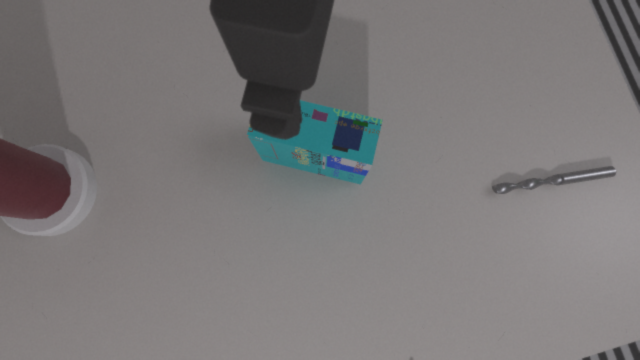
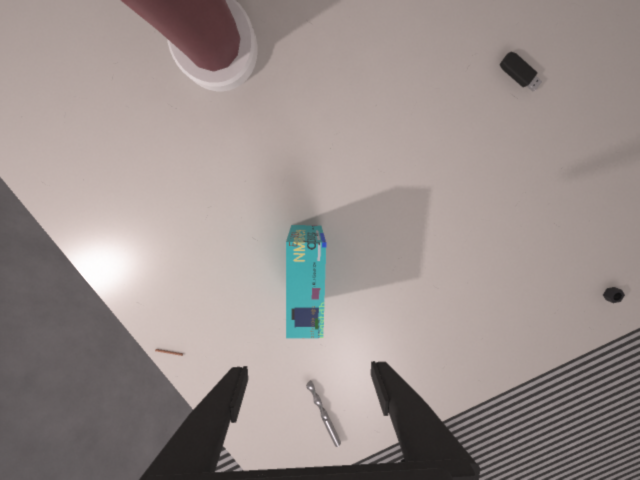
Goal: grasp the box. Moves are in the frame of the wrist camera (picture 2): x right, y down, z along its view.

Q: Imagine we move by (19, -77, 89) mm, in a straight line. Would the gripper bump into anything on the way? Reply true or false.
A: false

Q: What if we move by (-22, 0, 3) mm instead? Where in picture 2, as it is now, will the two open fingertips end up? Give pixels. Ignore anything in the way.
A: (212, 369) and (333, 365)

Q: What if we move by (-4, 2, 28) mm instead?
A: (253, 354) and (357, 351)

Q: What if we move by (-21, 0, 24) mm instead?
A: (227, 354) and (333, 351)

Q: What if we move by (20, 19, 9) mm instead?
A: (284, 395) and (399, 390)

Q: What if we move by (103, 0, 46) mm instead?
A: (401, 342) and (494, 339)

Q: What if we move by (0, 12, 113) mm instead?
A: (278, 329) and (349, 327)

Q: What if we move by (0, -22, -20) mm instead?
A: (237, 347) and (377, 342)
